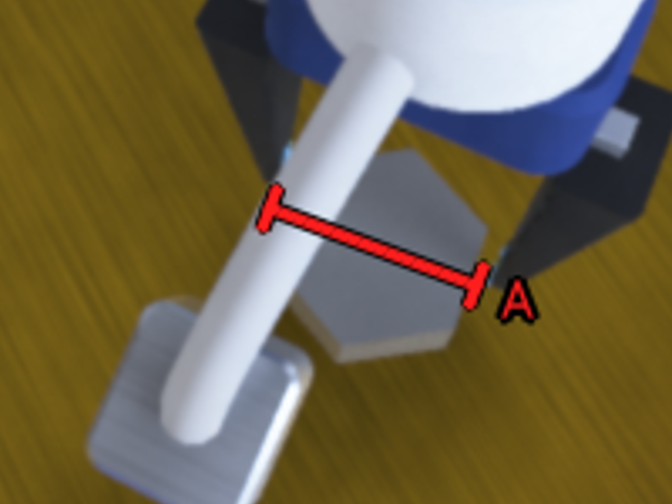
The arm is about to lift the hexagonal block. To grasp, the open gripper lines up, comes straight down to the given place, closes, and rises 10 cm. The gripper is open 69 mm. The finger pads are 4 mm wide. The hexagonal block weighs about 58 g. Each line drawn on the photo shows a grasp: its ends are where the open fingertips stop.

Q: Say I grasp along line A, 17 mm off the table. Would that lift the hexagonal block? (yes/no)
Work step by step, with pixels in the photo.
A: Open fingertips: [269, 208] and [476, 285]
Way in: clear.
The fingers overlap it by 4 mm from their tips.
Width at the pads: 59 mm
Once gripped, the pads press on it head-on.
Weight: about 58 g
Center of mass: [376, 254], 1 mm horizontally from the middle of where it's gripped
The pads can hold that.
Answer: yes
